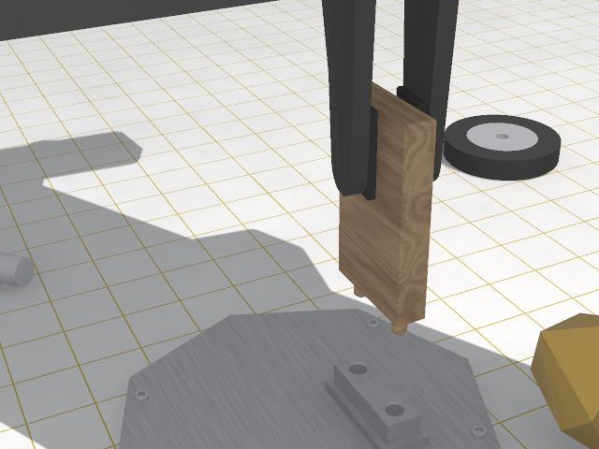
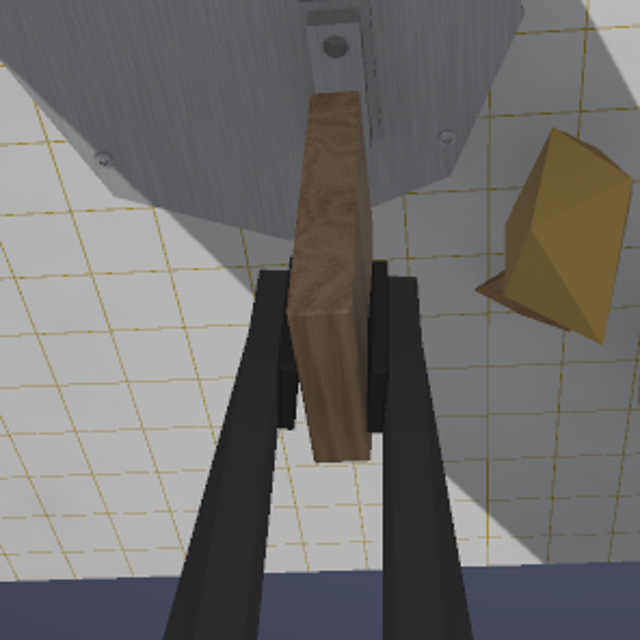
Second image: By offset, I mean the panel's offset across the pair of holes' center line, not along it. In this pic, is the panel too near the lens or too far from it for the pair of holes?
Too near

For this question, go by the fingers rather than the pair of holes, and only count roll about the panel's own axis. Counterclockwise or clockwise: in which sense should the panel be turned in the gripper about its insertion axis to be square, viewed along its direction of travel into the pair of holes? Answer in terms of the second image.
Clockwise

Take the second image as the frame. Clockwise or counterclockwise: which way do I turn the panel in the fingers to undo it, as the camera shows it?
clockwise

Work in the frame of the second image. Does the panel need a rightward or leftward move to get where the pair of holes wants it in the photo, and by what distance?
Leftward, 1.4 mm

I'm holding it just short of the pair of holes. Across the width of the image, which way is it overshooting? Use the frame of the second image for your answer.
To the right.
